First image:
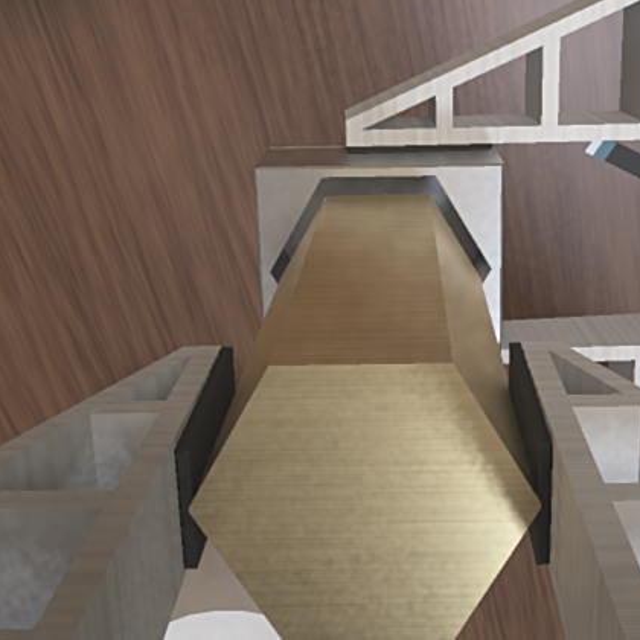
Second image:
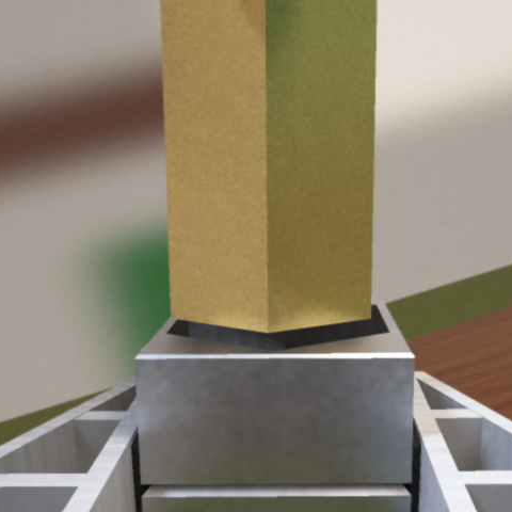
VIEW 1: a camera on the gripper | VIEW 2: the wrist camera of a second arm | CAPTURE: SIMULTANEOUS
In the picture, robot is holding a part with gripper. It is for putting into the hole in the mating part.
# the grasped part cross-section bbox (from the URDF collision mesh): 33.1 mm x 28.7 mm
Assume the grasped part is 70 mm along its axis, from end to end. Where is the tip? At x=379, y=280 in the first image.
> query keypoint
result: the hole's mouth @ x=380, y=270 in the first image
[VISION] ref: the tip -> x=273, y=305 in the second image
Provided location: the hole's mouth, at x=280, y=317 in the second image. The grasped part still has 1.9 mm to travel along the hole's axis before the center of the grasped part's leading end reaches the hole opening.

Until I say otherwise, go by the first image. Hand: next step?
It's lined up and straight, so guide it straight in.

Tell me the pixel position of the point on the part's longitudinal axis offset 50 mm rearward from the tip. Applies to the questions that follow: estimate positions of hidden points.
x=370, y=413

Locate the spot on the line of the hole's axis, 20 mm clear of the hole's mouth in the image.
x=378, y=311

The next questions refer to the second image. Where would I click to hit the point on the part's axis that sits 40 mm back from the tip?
x=271, y=36

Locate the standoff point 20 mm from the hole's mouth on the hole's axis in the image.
x=278, y=188

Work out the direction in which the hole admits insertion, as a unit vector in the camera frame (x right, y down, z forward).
[0.00, 0.98, 0.18]

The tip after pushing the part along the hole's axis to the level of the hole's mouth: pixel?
x=273, y=317

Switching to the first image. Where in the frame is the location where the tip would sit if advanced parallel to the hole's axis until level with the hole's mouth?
x=380, y=276

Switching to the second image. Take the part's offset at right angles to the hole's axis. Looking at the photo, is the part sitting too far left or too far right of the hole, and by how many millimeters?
Too far left, 1.0 mm
